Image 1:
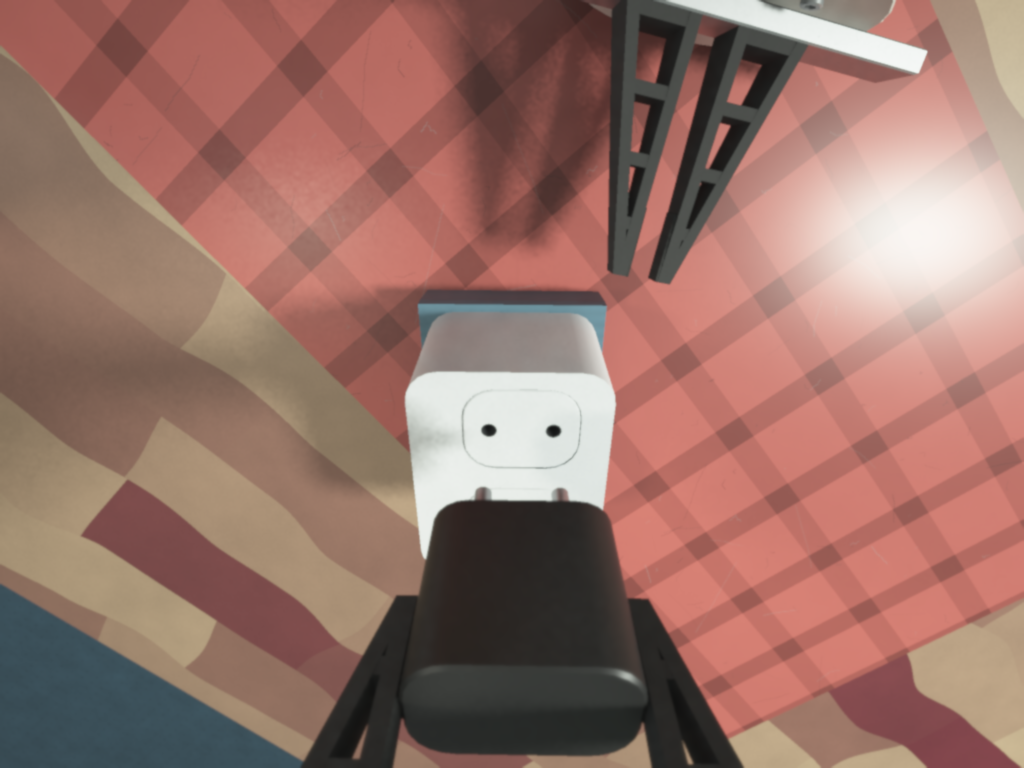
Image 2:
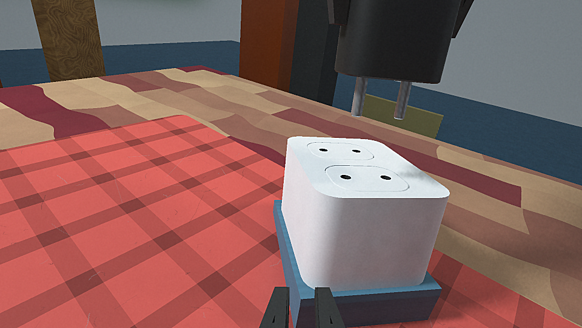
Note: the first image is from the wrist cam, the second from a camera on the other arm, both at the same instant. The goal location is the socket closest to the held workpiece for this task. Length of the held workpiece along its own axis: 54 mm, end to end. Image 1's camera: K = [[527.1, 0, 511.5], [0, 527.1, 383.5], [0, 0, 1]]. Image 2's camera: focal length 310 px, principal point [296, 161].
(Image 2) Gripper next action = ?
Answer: It's lined up and straight, so slide it straight in.
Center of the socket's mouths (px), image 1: [521, 430]
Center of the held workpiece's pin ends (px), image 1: [521, 492]
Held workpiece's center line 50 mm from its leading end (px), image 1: [522, 692]
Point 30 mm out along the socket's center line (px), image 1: [521, 500]
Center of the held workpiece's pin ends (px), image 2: [377, 117]
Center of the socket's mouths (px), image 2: [366, 177]
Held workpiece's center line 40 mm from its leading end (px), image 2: [398, 9]
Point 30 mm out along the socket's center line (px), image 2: [379, 109]
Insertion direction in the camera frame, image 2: [-0.10, 0.93, 0.35]
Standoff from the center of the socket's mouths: 26.9 mm
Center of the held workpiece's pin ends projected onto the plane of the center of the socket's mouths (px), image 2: [366, 177]
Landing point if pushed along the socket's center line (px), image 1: [521, 430]
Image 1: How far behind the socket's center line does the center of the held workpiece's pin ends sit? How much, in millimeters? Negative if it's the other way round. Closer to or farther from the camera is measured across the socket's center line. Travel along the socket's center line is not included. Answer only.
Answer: 0.0
